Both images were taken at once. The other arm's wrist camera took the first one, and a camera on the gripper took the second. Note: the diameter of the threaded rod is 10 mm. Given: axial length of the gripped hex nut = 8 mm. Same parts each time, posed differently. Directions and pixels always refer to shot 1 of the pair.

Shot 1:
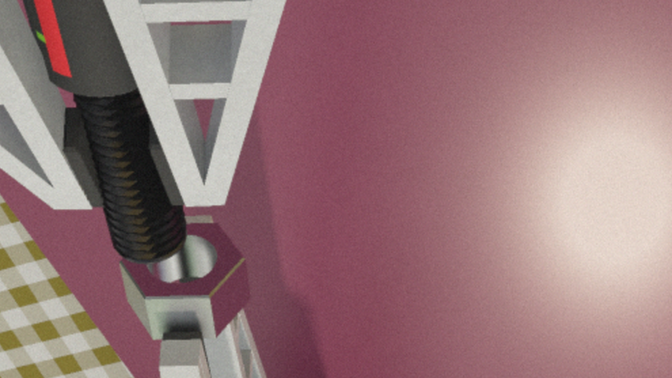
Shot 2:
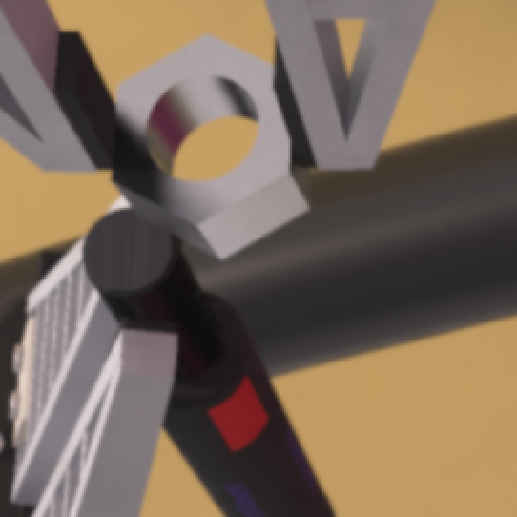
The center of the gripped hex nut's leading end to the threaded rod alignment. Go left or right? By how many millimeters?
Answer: 3.6 mm left
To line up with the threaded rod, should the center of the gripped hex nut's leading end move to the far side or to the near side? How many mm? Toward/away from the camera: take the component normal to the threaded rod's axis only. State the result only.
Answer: 12.9 mm to the near side
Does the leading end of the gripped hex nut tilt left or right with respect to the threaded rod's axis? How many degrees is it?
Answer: 2° right
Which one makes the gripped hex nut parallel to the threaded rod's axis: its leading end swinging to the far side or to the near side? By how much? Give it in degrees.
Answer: 5° to the near side
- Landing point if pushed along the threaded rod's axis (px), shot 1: (162, 164)
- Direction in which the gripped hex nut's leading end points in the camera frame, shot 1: [-0.03, -0.67, -0.75]

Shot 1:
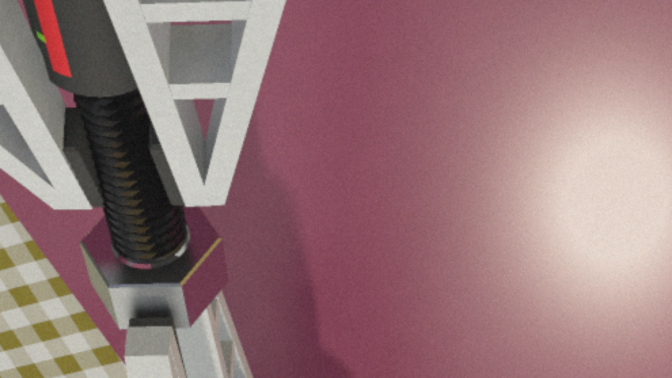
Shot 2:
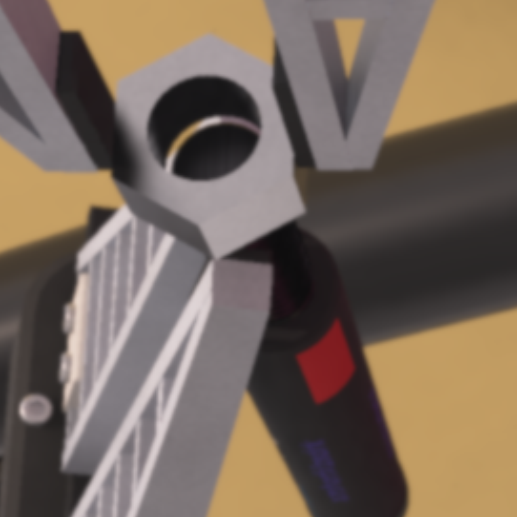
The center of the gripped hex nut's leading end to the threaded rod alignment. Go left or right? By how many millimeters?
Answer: 0.0 mm
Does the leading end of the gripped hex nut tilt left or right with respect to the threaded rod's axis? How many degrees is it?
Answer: 0°
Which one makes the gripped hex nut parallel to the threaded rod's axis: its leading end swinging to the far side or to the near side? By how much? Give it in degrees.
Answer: 0°
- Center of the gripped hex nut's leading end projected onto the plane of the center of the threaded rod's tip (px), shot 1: (150, 237)
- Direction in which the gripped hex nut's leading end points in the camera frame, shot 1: [-0.03, -0.60, -0.80]

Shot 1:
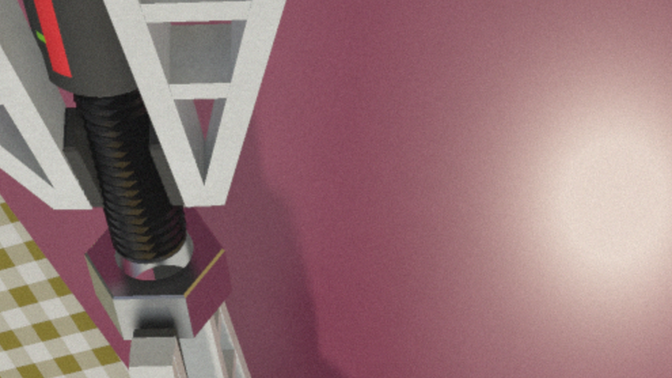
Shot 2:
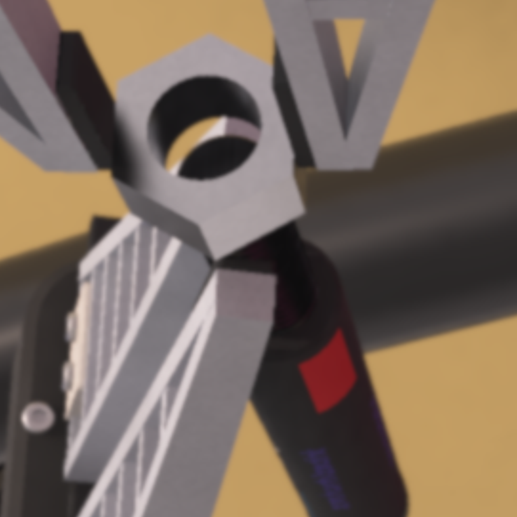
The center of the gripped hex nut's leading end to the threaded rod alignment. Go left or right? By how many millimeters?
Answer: 0.1 mm left
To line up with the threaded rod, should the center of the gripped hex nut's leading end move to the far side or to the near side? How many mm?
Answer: 0.1 mm to the far side
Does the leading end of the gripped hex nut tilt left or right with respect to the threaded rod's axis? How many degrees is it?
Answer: 0°
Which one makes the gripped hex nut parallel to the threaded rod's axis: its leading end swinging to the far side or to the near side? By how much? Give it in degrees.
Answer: 0°
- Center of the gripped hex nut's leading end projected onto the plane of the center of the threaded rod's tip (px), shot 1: (151, 238)
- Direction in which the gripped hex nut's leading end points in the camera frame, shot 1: [-0.03, -0.60, -0.80]
